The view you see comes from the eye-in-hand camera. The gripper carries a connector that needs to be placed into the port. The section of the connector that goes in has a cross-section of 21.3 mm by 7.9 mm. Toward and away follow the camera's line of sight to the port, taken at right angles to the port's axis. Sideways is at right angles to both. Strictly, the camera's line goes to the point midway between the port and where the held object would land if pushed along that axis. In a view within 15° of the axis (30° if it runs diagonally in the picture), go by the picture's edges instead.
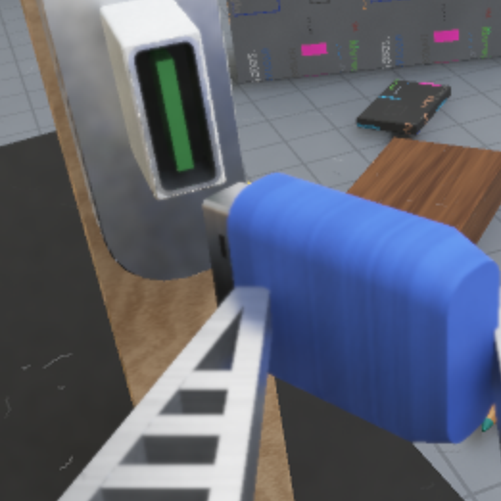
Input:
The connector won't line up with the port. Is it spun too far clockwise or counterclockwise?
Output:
It's spun 4° too far clockwise.

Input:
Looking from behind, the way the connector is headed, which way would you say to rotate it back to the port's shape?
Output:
Counterclockwise.

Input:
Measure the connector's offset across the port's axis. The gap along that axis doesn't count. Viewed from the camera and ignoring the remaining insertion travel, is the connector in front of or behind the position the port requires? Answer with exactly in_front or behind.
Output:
behind

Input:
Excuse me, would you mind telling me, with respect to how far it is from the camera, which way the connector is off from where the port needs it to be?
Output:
Too far from the camera

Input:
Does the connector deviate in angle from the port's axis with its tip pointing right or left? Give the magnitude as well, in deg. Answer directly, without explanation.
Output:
Left, 27 degrees
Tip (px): (231, 258)
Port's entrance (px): (177, 119)
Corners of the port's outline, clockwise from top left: (131, 52), (192, 39), (217, 179), (162, 193)
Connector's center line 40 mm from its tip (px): (465, 351)
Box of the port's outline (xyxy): [131, 39, 217, 193]
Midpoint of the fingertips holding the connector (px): (377, 306)
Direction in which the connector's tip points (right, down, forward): [-0.77, -0.30, 0.56]
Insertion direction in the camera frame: [-0.38, -0.52, 0.77]
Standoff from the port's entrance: 14.9 mm
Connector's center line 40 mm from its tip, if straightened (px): (331, 434)
